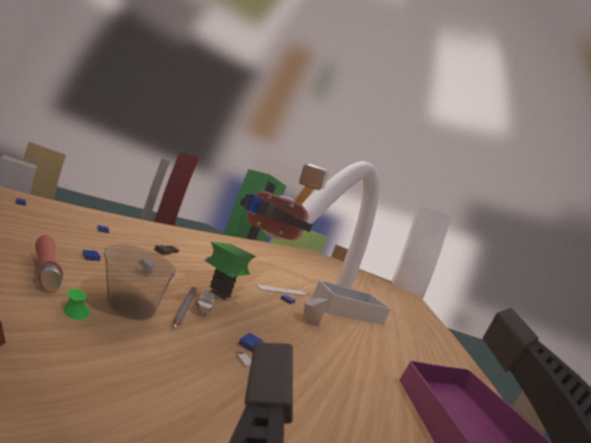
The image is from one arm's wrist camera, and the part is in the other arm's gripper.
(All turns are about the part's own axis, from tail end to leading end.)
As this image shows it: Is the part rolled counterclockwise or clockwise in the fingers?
Counterclockwise
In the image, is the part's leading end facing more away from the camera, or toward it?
Toward
